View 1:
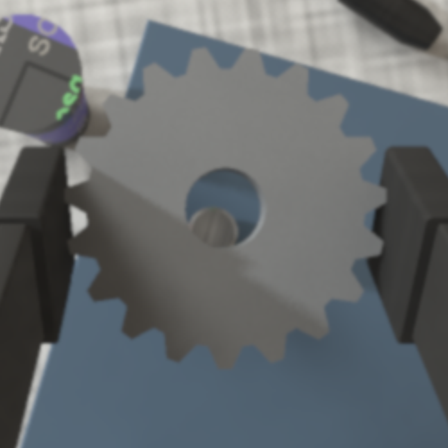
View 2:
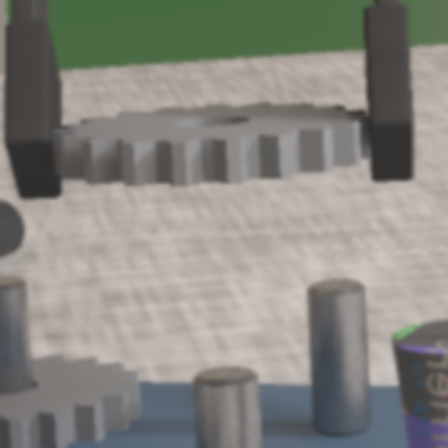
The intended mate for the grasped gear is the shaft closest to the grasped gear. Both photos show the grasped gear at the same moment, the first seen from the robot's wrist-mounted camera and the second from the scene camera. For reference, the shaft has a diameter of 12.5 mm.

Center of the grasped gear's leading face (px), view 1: x=222, y=209
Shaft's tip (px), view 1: x=212, y=231
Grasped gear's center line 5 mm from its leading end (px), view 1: x=224, y=208
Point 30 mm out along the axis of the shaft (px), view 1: x=219, y=226
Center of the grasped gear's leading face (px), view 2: x=213, y=164
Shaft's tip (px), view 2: x=225, y=373
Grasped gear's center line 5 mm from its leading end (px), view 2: x=212, y=137
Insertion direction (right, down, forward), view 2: [0.04, 0.99, 0.13]
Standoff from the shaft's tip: 40 mm
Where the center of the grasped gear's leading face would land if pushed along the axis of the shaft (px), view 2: x=224, y=376
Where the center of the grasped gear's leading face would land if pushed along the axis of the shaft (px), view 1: x=212, y=220
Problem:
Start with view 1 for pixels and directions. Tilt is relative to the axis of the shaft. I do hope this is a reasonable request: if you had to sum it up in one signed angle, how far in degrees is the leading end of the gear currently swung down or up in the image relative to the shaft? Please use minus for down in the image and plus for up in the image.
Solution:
+2.6°
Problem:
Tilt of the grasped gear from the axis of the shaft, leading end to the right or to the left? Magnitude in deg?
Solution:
Left, 0.2°
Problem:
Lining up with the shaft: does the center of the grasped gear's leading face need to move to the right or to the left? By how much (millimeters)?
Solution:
0 mm
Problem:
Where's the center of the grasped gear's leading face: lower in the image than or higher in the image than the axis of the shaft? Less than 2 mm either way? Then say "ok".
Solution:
Higher
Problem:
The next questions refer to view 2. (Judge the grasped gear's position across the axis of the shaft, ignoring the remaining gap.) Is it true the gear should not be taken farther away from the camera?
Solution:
No
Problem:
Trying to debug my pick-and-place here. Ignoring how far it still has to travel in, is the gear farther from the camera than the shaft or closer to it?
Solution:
Closer
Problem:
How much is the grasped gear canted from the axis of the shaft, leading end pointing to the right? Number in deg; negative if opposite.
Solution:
0.1
